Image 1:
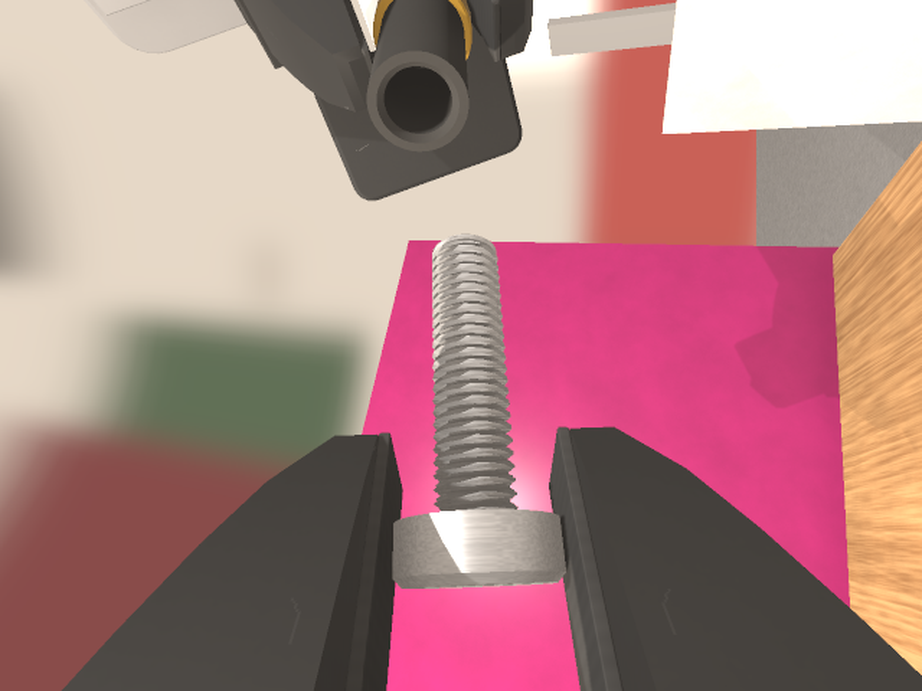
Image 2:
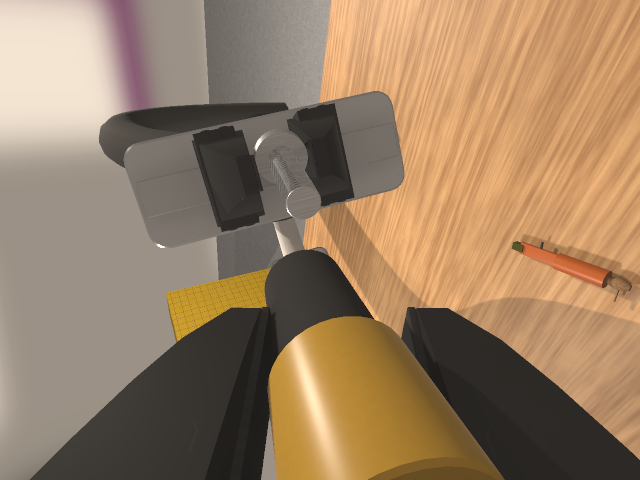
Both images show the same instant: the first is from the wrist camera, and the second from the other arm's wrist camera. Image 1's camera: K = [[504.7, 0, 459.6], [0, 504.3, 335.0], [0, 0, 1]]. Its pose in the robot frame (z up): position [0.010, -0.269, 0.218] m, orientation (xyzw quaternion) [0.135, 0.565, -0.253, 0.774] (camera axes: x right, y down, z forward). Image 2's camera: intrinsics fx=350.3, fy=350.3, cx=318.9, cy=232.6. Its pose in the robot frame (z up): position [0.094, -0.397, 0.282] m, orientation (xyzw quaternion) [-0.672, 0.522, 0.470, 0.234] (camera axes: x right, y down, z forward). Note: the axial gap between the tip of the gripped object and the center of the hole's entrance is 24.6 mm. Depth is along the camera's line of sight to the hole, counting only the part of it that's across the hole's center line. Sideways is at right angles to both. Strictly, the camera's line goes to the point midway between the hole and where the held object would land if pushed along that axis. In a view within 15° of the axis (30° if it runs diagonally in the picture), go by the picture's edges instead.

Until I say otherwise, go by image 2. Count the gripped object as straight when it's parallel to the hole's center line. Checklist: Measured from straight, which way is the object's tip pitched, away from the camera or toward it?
The tip is pitched 11° away from the camera.
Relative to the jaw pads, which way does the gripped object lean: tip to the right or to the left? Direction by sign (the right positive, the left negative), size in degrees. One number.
-1
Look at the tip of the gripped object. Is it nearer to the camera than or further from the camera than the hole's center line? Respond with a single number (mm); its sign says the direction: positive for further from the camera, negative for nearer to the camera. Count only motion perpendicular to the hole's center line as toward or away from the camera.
-8.9
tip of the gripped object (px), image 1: (464, 253)
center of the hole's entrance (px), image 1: (418, 105)
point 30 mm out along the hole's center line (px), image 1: (410, 219)
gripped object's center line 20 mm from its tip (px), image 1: (469, 376)
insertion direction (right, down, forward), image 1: [-0.02, -0.77, 0.63]
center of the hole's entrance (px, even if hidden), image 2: (304, 287)
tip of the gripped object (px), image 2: (304, 203)
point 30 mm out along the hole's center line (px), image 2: (286, 240)
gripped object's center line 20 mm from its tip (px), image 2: (290, 177)
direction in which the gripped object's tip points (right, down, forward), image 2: [0.24, 0.49, -0.84]
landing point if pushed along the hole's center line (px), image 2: (325, 231)
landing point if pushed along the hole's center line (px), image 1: (460, 162)
